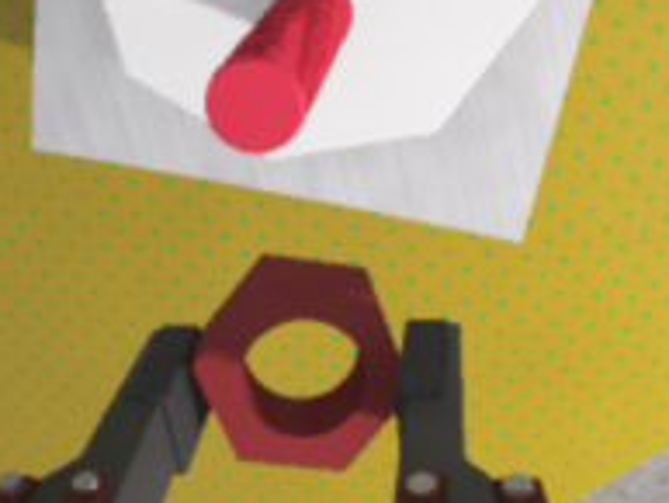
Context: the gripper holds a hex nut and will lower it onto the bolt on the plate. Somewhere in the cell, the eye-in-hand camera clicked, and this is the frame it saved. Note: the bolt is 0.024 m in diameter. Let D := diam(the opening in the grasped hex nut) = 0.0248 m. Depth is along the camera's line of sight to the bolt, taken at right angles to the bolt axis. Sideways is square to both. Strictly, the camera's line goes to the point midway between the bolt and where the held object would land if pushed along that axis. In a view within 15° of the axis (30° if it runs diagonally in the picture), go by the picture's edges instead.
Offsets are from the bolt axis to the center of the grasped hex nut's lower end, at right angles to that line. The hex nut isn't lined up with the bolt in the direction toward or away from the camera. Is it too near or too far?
Too far
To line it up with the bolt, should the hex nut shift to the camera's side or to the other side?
the camera's side
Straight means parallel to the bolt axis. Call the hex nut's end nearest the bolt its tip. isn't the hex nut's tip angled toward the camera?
no
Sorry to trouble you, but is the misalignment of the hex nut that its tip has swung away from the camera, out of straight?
Yes
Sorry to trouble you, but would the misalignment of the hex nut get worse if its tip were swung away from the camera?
Yes
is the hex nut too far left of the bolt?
no
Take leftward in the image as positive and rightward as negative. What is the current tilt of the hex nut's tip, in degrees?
5°
